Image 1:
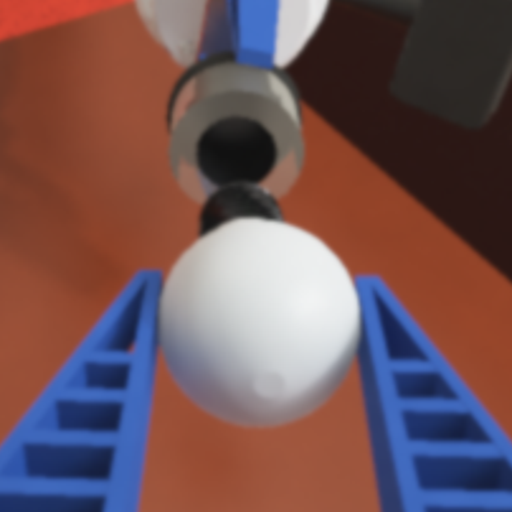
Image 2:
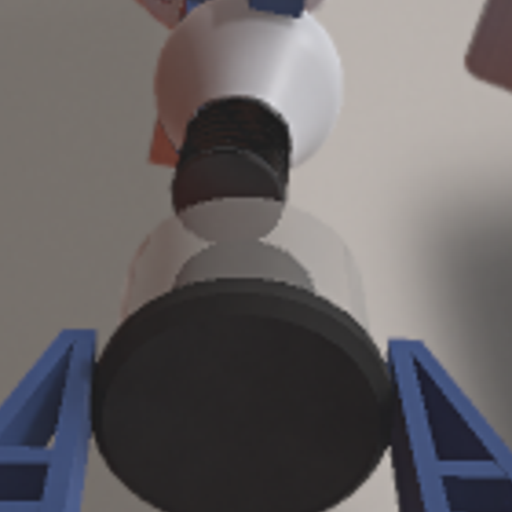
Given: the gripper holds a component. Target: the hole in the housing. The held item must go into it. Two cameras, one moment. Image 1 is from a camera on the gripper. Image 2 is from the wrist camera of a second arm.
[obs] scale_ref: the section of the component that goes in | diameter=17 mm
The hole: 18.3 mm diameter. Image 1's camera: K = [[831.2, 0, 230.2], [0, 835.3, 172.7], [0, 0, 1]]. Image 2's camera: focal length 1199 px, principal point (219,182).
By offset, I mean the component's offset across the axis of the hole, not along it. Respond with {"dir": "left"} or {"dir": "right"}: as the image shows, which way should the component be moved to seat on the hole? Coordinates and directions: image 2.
{"dir": "right"}

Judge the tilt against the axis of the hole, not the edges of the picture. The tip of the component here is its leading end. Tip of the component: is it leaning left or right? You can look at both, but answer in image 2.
Left.

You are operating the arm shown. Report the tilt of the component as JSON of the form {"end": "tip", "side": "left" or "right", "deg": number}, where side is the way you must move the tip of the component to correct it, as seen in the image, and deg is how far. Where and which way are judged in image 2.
{"end": "tip", "side": "right", "deg": 4}

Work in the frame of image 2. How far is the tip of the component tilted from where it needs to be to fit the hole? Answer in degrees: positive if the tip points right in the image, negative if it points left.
-4°

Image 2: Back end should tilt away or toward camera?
away

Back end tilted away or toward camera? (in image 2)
toward
